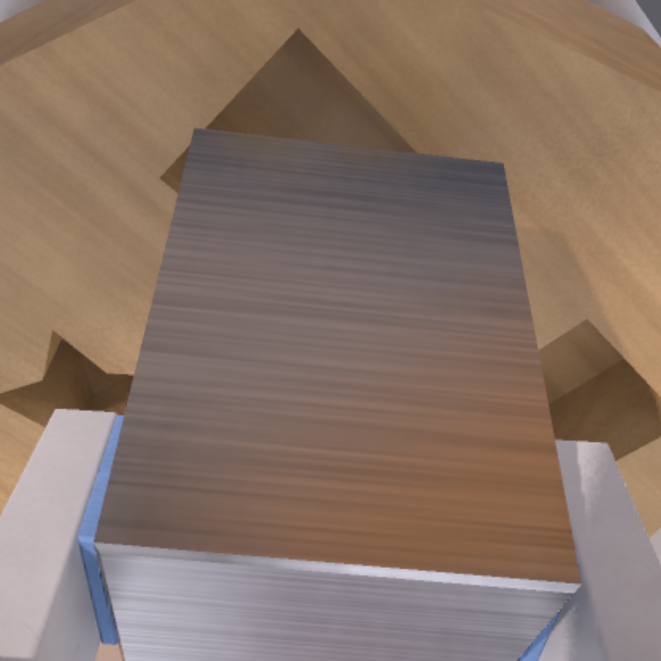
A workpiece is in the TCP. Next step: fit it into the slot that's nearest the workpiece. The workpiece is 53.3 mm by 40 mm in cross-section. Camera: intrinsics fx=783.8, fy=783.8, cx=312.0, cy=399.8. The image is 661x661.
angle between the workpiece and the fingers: 10.0°

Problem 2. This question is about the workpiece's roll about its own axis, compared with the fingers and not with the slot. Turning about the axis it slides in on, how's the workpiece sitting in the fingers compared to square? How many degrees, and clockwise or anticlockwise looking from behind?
3.2 degrees clockwise

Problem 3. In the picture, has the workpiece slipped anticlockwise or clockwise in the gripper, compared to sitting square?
clockwise
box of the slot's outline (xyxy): [159, 27, 483, 332]
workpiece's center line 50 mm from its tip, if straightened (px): (331, 408)
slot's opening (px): (323, 200)

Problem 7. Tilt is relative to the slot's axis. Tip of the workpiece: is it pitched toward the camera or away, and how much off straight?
Toward, 10.0°

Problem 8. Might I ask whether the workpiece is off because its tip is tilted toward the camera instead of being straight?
Yes
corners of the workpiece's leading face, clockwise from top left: (199, 129), (497, 163), (445, 318), (201, 293)

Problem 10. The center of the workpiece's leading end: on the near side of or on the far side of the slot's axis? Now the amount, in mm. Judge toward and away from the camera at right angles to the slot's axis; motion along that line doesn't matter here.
near side, 2.7 mm
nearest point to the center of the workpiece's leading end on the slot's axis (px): (320, 246)
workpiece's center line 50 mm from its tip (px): (328, 448)
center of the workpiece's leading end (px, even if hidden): (336, 234)

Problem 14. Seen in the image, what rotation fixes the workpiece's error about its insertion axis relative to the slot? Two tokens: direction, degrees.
clockwise 38.5

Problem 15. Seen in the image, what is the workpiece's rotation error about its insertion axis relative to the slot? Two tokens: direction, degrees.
anticlockwise 38.5

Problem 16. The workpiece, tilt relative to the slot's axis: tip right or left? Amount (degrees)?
right, 0.2°

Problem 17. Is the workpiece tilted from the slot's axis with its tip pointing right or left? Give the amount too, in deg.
right, 0.2°
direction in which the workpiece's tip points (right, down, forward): [0.04, -0.78, 0.62]
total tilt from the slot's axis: 10.0°
